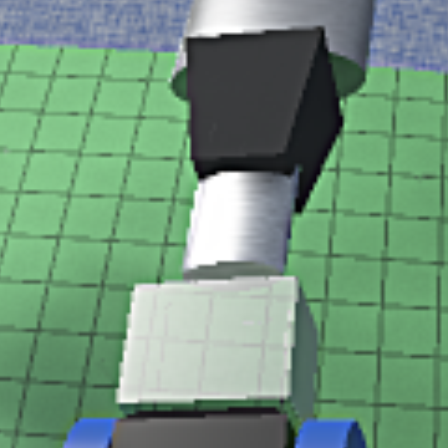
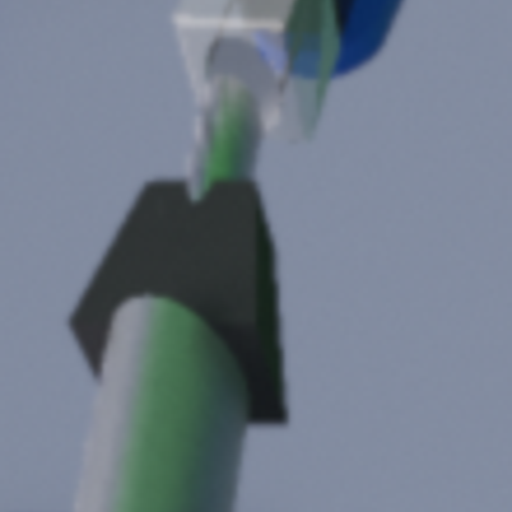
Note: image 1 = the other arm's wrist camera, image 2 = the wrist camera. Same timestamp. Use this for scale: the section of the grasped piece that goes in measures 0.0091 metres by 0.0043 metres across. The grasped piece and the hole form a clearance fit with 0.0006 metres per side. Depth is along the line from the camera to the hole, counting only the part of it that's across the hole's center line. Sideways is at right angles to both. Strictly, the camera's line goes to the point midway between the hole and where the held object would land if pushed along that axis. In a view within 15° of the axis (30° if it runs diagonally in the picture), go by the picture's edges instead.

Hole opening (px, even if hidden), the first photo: [228, 305]
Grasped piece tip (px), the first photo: [232, 276]
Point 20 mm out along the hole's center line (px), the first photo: [253, 114]
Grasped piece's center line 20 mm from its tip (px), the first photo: [262, 104]
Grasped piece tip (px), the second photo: [234, 112]
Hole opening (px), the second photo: [243, 84]
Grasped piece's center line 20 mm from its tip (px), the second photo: [188, 336]
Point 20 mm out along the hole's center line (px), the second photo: [173, 300]
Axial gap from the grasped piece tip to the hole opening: 2.8 mm
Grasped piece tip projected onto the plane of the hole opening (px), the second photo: [243, 84]
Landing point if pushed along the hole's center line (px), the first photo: [228, 305]
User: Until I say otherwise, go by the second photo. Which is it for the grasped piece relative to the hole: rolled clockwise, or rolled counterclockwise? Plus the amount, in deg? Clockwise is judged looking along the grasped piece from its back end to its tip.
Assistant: 0.0°
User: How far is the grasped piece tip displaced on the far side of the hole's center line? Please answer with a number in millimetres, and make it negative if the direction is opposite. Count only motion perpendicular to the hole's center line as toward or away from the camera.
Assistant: 0.0
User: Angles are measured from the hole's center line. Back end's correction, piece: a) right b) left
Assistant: b
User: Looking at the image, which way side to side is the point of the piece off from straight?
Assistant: Left
